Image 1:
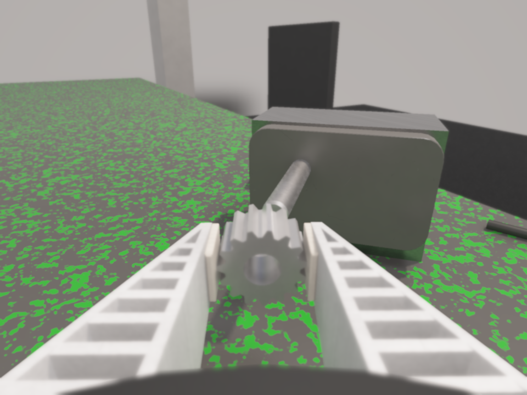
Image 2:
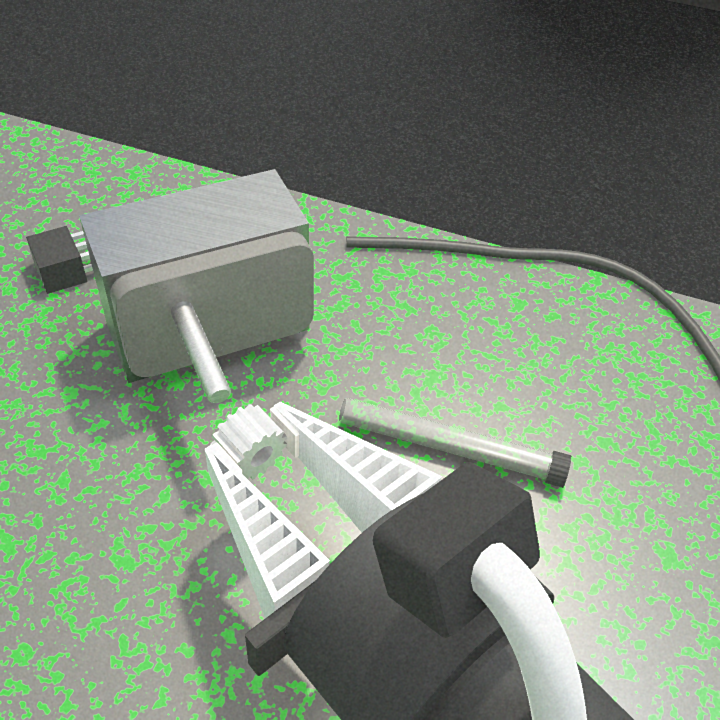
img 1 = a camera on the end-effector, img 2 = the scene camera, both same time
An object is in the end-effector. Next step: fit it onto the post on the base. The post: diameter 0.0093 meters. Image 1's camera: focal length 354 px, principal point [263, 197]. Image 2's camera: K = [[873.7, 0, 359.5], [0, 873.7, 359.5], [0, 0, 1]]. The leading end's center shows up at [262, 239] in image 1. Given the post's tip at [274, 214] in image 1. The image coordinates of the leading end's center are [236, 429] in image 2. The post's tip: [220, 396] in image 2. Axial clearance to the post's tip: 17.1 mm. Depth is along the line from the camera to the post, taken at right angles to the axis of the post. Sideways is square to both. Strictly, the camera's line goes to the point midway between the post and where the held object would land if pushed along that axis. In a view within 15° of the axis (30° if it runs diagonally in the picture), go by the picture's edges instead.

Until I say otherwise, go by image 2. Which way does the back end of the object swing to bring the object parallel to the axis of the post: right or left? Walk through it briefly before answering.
Leading end at [236, 429]
10 mm back along its center line: [253, 447]
If it were straight, that would be at [246, 450]
The difference has a component of 7.8 px right
At about 2.82 px/mm, that's 7.8 / 2.82 = 2.8 mm
Its back end leans asin(2.8 / 10) = 16° that way, so its leading end points left
=> left
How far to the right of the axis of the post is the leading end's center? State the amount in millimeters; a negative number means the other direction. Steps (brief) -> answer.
Leading end at [236, 429], post at [220, 396]
Gap along the axis ≈ 17.1 mm
Pushed straight on, it lands at [221, 395]
Its miss has a component of 2.0 px right
Scale that way ≈ 2.69 px/mm
Offset = 2.0 / 2.69 = 0.7 mm
=> +0.7
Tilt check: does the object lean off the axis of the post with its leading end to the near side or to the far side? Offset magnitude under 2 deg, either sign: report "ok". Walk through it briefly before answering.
Leading end at [236, 429]
10 mm back along its center line: [253, 447]
If it were straight, that would be at [246, 450]
The difference has a component of 1.1 px to the far side
At about 1.56 px/mm, that's 1.1 / 1.56 = 0.7 mm
Its back end leans asin(0.7 / 10) = 4° that way, so its leading end points to the near side
=> near side
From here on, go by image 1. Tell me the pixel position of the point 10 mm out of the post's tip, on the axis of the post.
[266, 227]
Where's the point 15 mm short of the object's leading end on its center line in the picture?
[262, 269]
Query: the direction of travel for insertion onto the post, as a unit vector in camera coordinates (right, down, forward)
[0.28, -0.38, 0.88]
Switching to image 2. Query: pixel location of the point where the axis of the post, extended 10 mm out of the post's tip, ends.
[228, 415]
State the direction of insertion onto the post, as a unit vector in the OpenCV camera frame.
[-0.41, -0.70, 0.59]
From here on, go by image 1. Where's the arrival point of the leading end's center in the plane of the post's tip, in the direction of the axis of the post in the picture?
[276, 214]
